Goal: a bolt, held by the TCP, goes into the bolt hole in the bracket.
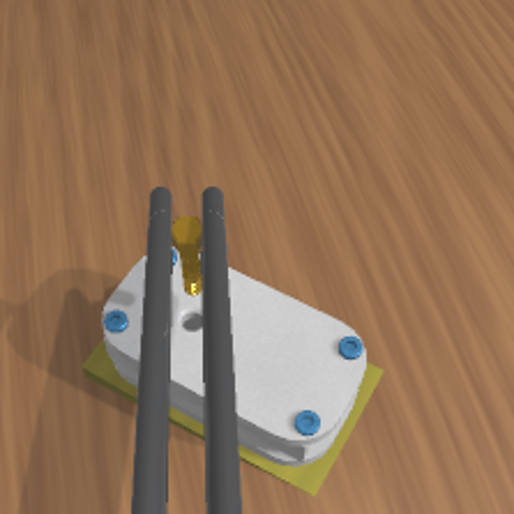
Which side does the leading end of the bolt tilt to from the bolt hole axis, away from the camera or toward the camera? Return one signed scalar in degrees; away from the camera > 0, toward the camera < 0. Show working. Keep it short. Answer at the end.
If it were straight, the bolt would be seen about 33° from end-on
It's seen about 30° from end-on
Its tail end leans 33 - 30 = 3° toward the camera, so its leading end points away from the camera
=> 3
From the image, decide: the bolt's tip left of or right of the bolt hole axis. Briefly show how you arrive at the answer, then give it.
Leading end at (193, 288), bolt hole at (191, 319)
Gap along the axis ≈ 13.2 mm
Pushed straight in, it lands at (196, 319)
Its miss has a component of 4.0 px right
Scale that way ≈ 4.38 px/mm
Offset = 4.0 / 4.38 = 0.9 mm
=> right
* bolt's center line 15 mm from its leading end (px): (189, 249)
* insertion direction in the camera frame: [0.06, 0.58, 0.81]
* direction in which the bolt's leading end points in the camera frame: [0.06, 0.54, 0.84]
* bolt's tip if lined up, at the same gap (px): (188, 288)
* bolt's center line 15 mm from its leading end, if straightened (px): (189, 247)
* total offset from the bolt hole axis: 0.9 mm
